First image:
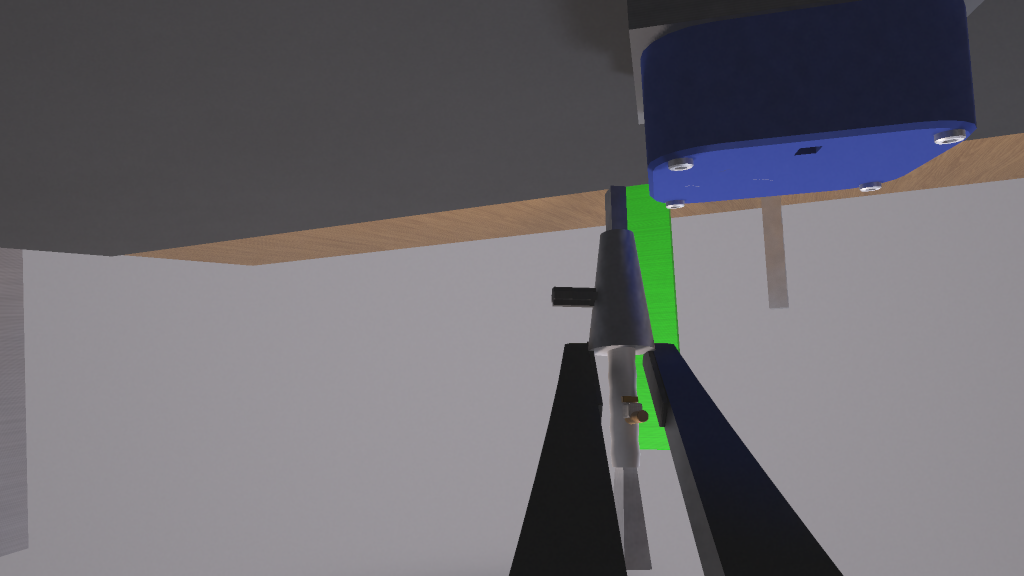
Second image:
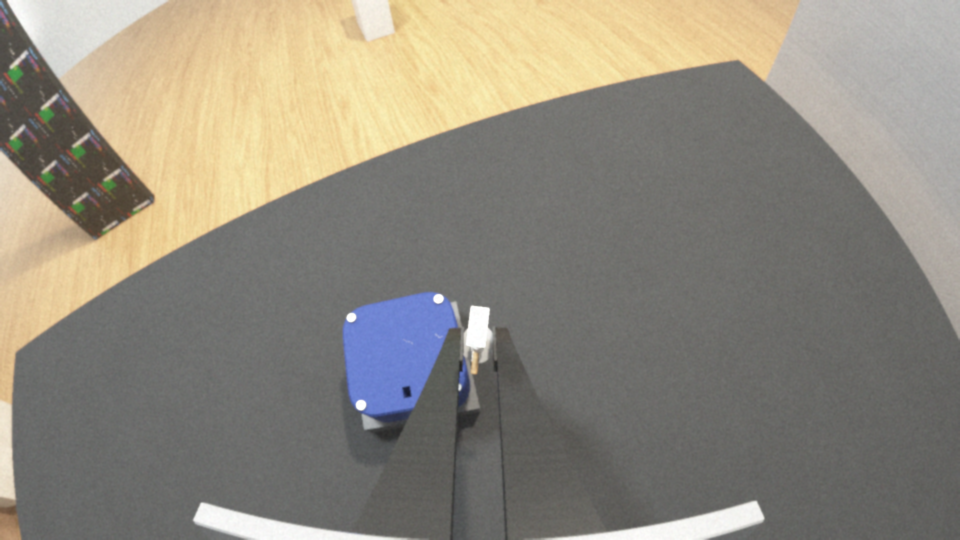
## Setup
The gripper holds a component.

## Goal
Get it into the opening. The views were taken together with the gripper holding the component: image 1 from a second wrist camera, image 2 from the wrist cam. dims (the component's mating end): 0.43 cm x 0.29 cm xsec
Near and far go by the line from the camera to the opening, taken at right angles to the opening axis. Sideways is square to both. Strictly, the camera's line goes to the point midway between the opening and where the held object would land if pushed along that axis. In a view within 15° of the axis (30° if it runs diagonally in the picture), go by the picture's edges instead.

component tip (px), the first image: [615, 190]
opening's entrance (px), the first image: [808, 150]
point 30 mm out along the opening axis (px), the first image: [822, 332]
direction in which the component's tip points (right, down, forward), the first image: [0.00, -0.97, 0.24]
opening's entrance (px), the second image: [406, 392]
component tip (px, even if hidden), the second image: [478, 353]
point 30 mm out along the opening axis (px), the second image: [387, 374]
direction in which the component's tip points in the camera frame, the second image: [0.00, 0.30, 0.95]
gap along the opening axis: 1.6 mm
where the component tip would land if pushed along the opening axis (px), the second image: [478, 354]
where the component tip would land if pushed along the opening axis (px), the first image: [614, 181]

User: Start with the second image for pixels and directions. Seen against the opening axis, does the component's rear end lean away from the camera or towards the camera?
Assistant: towards

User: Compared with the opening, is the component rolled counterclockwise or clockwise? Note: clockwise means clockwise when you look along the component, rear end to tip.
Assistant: clockwise
